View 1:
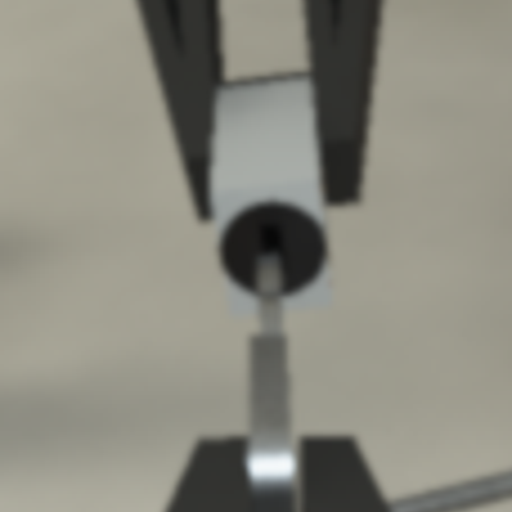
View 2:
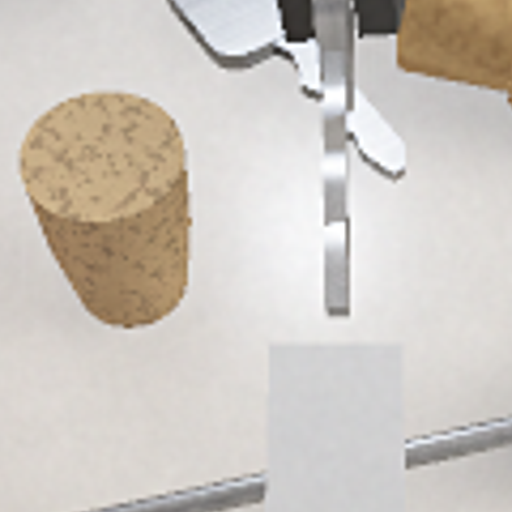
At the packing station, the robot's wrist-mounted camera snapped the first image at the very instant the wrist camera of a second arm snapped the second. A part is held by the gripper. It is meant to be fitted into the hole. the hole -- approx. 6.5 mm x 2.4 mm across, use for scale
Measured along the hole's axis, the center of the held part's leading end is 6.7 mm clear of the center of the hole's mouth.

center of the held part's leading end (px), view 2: (337, 312)
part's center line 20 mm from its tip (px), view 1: (272, 360)
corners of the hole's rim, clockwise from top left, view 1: (258, 225), (280, 223), (287, 274), (266, 276)
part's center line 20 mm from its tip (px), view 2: (335, 140)
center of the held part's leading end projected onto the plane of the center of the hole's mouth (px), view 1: (269, 234)
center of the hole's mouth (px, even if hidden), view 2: (335, 385)
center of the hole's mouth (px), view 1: (273, 250)
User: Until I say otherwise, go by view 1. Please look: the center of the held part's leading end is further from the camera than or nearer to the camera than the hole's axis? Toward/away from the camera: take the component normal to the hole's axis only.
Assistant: nearer
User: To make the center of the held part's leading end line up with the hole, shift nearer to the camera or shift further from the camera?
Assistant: further
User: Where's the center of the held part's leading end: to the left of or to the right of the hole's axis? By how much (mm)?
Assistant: 0.4 mm left
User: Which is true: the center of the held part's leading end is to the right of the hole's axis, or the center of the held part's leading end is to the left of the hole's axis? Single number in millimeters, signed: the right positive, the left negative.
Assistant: -0.4
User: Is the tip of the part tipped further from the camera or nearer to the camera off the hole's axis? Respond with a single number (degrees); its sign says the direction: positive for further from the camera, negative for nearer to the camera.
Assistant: 0
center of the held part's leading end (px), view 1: (269, 262)
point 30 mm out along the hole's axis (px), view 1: (274, 397)
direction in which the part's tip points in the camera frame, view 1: [0.00, -0.54, 0.84]
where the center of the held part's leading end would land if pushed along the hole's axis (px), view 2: (337, 374)
